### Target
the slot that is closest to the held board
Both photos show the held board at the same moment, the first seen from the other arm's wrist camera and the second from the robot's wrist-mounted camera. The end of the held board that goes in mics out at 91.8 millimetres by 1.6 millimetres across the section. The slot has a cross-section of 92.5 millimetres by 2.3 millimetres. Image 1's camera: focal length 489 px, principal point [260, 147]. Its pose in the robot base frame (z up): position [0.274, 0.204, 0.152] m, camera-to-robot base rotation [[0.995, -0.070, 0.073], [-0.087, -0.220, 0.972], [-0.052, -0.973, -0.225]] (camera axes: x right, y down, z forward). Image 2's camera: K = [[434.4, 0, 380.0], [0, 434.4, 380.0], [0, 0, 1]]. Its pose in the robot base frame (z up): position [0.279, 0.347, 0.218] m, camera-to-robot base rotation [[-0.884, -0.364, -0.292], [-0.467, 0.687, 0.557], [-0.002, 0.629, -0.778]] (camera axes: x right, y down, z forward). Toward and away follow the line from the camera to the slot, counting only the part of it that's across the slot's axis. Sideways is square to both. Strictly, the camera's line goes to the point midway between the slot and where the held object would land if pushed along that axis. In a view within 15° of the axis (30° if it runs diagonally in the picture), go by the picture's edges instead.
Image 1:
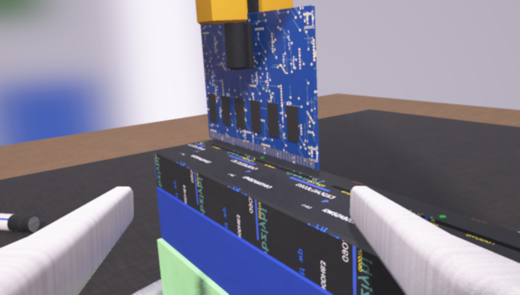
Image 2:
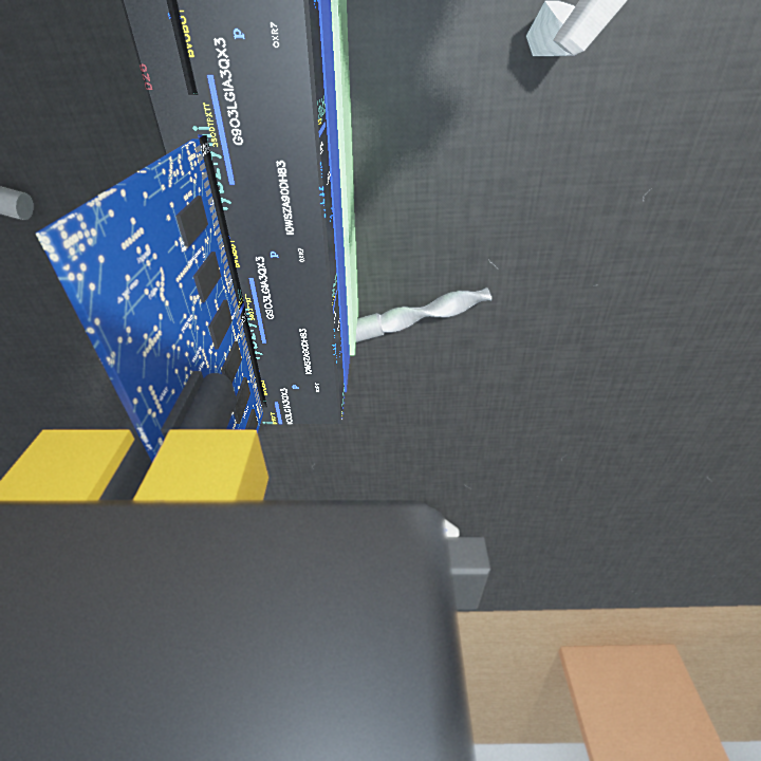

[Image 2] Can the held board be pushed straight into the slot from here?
Yes. It's lined up and straight, so push it straight in.

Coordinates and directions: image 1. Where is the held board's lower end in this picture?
[255, 151]

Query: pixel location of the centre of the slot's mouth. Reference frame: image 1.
[255, 159]

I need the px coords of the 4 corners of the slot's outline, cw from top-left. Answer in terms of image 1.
[209, 145], [213, 144], [317, 179], [313, 180]

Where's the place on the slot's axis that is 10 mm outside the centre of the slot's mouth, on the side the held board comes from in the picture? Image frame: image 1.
[254, 138]

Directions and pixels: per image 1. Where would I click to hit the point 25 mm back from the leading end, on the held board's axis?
[252, 97]

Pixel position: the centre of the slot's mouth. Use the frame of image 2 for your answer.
[239, 299]

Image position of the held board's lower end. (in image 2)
[235, 305]

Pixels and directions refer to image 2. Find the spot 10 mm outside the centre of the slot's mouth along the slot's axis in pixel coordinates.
[231, 315]

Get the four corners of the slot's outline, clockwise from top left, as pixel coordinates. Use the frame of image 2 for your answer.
[199, 141], [208, 141], [266, 404], [260, 404]

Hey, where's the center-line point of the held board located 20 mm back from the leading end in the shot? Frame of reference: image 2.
[216, 341]

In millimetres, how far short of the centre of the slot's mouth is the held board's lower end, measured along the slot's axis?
4 mm

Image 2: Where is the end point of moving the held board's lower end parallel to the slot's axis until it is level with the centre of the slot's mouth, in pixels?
[239, 299]

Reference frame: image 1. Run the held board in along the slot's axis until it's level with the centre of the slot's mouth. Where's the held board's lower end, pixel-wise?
[256, 159]
